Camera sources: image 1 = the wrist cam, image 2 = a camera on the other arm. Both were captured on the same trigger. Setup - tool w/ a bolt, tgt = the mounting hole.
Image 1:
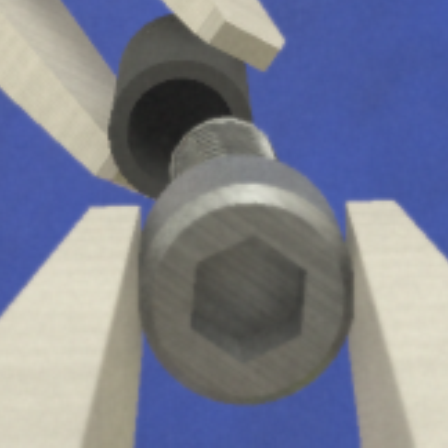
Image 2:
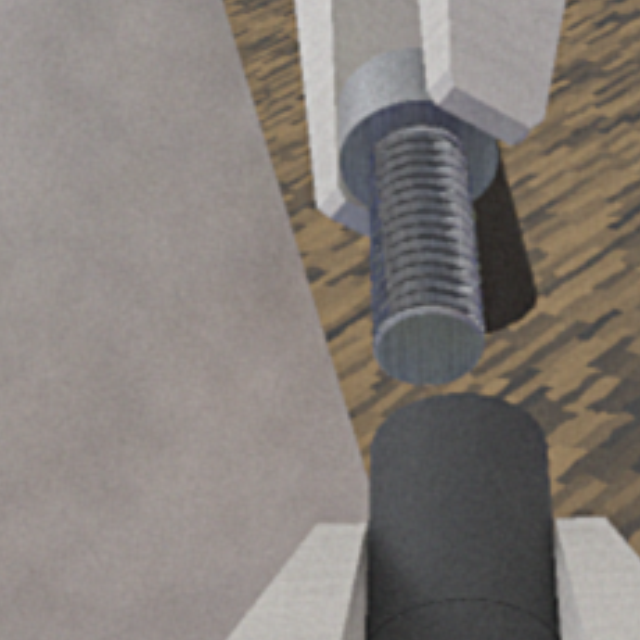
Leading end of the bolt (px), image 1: [224, 171]
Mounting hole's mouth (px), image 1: [181, 132]
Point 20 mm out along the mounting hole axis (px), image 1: [179, 186]
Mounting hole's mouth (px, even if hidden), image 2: [459, 451]
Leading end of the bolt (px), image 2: [429, 350]
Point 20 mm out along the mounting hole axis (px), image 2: [456, 291]
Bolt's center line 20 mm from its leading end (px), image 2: [421, 212]
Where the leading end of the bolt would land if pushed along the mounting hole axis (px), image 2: [429, 477]
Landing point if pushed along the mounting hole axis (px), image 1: [221, 130]
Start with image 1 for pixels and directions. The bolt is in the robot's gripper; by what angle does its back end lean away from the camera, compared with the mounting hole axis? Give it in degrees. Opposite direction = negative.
-2
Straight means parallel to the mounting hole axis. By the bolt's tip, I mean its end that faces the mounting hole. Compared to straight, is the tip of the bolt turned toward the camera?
No
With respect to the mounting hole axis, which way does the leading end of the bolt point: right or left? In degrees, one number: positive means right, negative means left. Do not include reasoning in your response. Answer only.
-2
